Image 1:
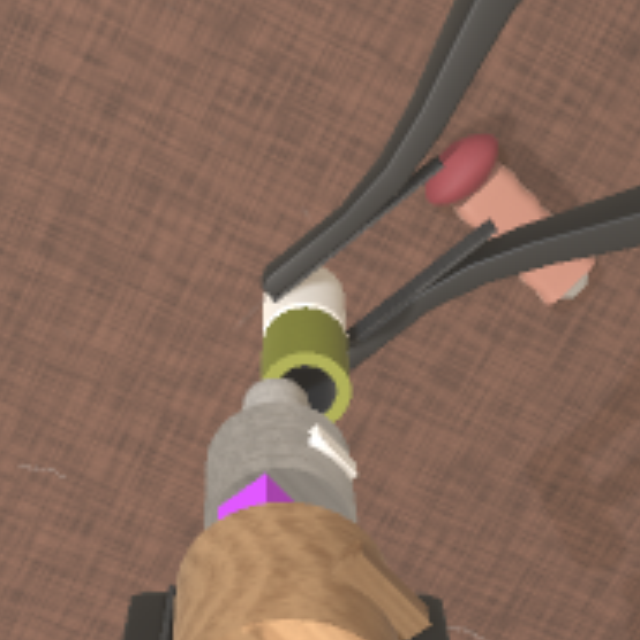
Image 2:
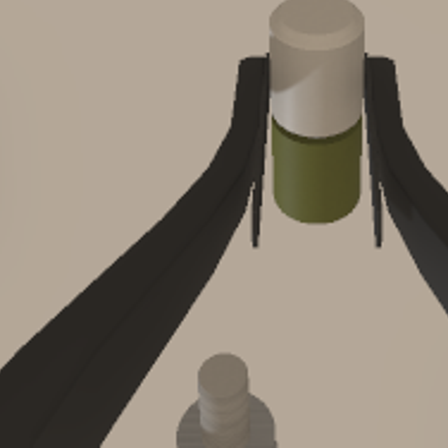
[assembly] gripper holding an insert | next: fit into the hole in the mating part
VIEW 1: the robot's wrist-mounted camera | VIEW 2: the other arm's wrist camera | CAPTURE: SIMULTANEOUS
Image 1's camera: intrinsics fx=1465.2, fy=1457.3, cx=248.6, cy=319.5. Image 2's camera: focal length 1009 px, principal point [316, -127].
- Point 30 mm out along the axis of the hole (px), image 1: [307, 503]
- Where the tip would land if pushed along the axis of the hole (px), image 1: [277, 293]
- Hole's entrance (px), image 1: [305, 392]
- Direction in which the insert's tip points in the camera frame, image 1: [0.00, -0.43, 0.90]
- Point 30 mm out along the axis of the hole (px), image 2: [316, 324]
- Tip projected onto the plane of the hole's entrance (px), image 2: [213, 227]
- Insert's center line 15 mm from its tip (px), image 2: [226, 435]
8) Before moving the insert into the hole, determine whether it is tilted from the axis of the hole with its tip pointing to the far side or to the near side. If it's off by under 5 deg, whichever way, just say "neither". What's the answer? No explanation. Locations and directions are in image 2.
neither
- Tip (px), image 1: [275, 405]
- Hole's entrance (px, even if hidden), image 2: [316, 191]
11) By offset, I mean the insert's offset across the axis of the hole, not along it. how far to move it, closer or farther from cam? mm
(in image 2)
farther, 6.4 mm
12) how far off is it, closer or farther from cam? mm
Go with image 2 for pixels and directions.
closer, 6.4 mm
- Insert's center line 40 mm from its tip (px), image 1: [283, 594]
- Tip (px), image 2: [222, 373]
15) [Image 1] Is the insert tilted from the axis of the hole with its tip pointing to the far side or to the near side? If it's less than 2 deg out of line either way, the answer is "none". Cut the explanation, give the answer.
none
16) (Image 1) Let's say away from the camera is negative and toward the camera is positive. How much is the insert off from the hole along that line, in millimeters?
+16.7 mm
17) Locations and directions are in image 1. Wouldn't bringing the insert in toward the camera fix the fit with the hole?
No
